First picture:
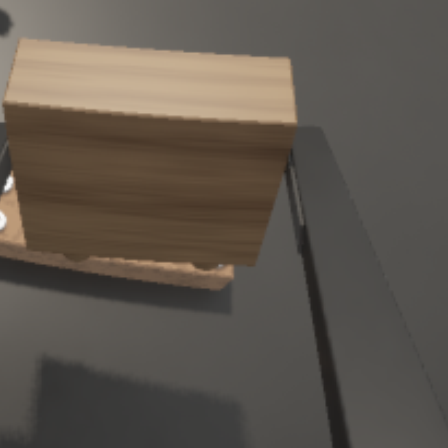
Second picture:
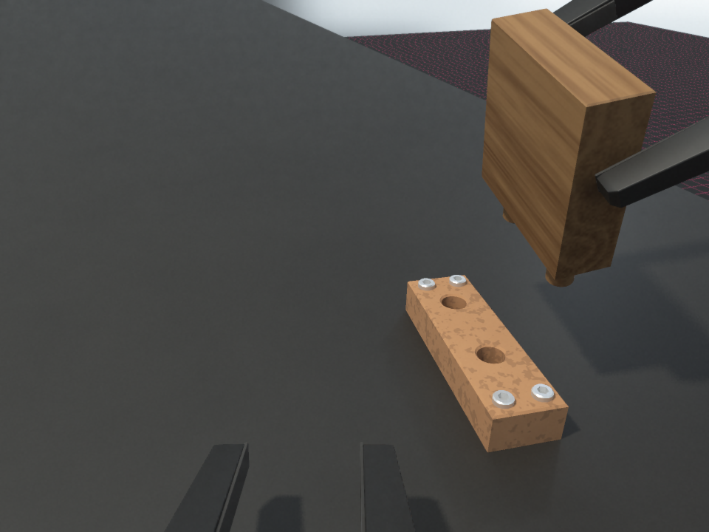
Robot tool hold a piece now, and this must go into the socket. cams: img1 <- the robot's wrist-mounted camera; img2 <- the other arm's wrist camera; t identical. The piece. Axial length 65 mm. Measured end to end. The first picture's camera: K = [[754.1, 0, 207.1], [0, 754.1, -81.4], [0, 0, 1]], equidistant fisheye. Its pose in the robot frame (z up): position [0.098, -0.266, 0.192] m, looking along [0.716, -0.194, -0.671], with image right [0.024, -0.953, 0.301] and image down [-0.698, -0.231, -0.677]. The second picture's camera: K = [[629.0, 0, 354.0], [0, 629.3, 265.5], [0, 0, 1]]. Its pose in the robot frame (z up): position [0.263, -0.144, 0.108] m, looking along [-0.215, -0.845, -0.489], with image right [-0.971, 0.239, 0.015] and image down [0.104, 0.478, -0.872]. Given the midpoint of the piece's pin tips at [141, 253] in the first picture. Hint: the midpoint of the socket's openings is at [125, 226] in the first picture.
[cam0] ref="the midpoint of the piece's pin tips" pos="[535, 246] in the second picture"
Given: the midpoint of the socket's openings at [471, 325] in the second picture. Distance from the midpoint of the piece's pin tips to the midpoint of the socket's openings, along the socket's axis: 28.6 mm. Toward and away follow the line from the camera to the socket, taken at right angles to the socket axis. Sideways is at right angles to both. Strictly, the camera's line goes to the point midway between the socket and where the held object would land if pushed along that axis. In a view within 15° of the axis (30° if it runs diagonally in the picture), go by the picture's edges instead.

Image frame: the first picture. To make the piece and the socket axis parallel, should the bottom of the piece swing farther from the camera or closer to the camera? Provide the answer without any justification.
Farther
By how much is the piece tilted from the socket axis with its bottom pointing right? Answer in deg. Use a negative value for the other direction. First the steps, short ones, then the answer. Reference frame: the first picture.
Bottom at [141, 253]
50 mm back along its center line: [148, 130]
If it were straight, that would be at [201, 171]
The difference has a component of 66.2 px left
At about 5.19 px/mm, that's 66.2 / 5.19 = 12.8 mm
Its top leans asin(12.8 / 50) = 15° that way, so its bottom points right
Answer: 15
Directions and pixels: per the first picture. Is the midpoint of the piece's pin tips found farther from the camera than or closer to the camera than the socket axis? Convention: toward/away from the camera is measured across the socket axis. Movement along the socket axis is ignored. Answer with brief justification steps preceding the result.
The first picture: bottom at [141, 253], socket at [125, 226]
The second picture: bottom at [535, 246], socket at [471, 325]
Let g be the gap along the axis, d the offset away from the first picture's camera, and s the offset to the right in the first picture
s ≈ 7.4 mm
In the first picture it looks -3.9 mm out along the axis: 0.41 g + 0.91 d - 0.04 s = -3.9
In the second picture it looks 27.9 mm out along the axis: 0.83 g - 0.01 d + 0.56 s = 27.9
Solving: g = 28.4 mm, d = -16.8 mm
Answer: Closer
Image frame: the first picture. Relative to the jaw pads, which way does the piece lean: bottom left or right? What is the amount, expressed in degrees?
6° left
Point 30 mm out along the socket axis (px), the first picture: [150, 186]
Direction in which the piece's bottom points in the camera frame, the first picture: [-0.10, 0.81, 0.58]
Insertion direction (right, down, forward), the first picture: [-0.30, 0.68, 0.67]
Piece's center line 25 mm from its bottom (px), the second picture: [545, 181]
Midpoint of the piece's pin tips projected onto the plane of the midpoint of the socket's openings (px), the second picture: [522, 320]
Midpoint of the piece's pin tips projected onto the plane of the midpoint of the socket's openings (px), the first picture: [117, 285]
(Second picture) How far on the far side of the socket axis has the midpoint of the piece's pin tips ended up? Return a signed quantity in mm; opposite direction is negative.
8.3
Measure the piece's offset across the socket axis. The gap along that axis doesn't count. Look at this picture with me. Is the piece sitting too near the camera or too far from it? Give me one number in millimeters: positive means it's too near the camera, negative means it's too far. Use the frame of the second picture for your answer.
-8.3 mm
